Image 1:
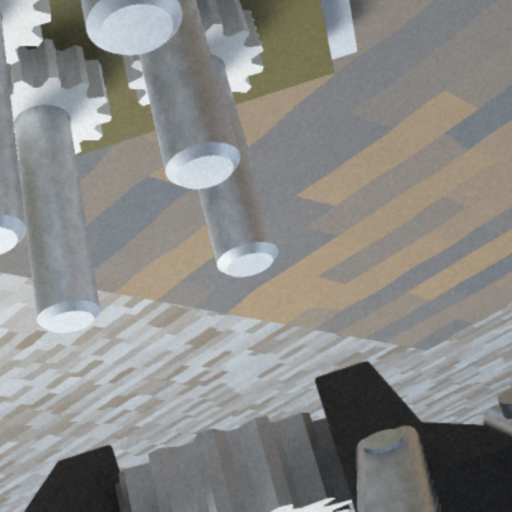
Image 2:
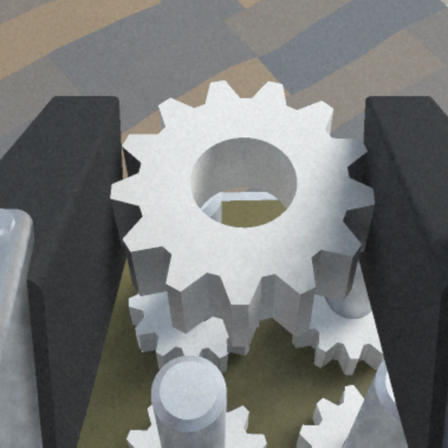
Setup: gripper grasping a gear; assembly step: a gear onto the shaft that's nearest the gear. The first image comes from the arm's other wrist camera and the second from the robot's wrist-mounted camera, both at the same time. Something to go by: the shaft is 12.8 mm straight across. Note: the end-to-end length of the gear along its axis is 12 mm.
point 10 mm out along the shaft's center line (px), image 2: (186, 369)
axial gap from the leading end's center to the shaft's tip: 43 mm
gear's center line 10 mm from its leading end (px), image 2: (243, 187)
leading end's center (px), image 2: (243, 228)
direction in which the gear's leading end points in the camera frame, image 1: [-0.27, -0.81, 0.52]
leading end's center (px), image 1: (223, 455)
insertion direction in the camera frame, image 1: [-0.24, -0.79, 0.56]
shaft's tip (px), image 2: (188, 389)
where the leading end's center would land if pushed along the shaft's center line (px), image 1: (168, 208)
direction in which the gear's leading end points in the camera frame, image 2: [0.00, 0.63, 0.77]
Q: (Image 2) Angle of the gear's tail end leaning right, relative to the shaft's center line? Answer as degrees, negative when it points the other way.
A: -1.2
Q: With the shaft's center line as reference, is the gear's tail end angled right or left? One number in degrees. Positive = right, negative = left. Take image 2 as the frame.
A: -1.2
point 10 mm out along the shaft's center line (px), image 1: (218, 224)
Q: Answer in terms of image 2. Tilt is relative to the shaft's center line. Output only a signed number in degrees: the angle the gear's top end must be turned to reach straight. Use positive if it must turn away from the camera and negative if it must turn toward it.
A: -2.5
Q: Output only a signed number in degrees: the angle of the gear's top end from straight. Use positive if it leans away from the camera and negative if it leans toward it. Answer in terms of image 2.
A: 2.5
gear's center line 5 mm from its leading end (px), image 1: (232, 490)
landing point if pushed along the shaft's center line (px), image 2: (237, 345)
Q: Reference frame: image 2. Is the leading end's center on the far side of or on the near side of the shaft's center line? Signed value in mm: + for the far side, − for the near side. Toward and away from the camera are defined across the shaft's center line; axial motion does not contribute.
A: +7
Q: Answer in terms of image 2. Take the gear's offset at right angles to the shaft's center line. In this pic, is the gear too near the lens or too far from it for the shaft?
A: Too far
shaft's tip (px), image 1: (205, 172)
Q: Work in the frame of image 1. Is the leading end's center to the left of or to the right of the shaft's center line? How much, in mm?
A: 7 mm left
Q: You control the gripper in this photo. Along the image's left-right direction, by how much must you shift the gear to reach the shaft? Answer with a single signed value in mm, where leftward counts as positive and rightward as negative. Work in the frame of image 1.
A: -7 mm
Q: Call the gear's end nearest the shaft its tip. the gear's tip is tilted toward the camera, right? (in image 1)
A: yes
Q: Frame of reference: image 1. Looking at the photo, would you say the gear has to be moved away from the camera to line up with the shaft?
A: No
